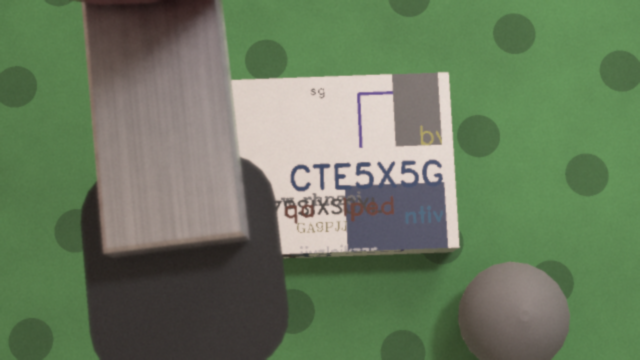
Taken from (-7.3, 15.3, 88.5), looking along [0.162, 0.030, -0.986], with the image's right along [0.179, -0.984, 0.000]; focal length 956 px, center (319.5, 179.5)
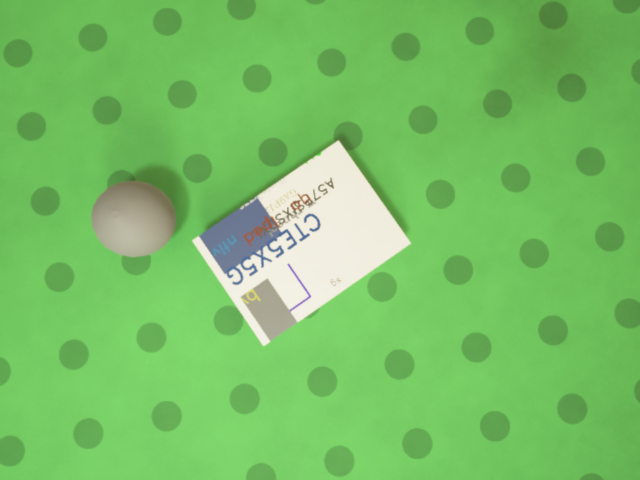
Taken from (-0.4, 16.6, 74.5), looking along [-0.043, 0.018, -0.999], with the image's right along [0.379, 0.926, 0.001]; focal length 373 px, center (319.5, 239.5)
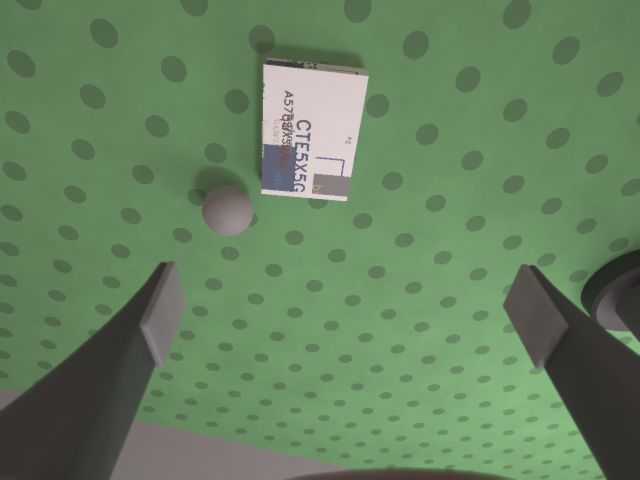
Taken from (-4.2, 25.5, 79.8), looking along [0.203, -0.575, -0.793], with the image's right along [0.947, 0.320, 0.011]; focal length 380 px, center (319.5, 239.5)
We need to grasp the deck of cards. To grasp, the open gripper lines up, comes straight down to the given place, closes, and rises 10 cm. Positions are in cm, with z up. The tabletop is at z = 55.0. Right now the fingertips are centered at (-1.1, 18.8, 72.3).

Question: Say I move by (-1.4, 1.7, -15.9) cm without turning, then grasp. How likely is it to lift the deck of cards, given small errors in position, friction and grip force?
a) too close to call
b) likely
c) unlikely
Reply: a

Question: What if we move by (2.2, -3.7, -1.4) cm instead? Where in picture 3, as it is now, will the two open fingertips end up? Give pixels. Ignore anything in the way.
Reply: (242, 339) and (485, 340)

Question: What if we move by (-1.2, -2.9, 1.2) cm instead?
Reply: (115, 371) and (430, 372)

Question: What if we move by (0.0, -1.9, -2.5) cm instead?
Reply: (195, 269) and (450, 271)

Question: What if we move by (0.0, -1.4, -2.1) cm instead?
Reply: (193, 268) and (461, 270)

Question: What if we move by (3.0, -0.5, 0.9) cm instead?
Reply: (279, 341) and (600, 342)

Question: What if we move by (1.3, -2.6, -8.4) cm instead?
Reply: (249, 205) and (433, 208)

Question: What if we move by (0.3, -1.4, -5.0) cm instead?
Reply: (220, 221) and (446, 223)

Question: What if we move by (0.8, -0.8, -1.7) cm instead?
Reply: (219, 269) and (496, 271)
